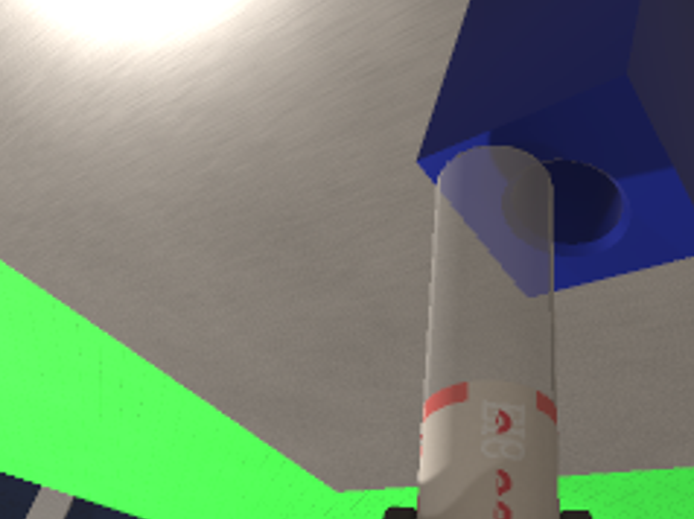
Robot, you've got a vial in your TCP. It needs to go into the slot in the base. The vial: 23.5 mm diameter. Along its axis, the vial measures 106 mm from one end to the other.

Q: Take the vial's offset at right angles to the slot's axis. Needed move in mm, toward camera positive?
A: -9 mm
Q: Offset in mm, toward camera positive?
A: 9 mm
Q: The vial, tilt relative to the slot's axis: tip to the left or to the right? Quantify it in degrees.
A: 11° left
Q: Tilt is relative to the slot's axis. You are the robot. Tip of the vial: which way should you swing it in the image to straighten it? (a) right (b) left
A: a
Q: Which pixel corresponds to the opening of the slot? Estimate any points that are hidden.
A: x=565, y=211
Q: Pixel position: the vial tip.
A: x=494, y=187
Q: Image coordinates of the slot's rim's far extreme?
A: x=553, y=248
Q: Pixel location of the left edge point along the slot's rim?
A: x=510, y=198
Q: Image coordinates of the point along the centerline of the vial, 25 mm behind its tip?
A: x=492, y=286
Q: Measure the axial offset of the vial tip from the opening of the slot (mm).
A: 7
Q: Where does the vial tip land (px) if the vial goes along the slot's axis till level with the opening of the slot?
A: x=501, y=162
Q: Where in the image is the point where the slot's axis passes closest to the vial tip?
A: x=559, y=236
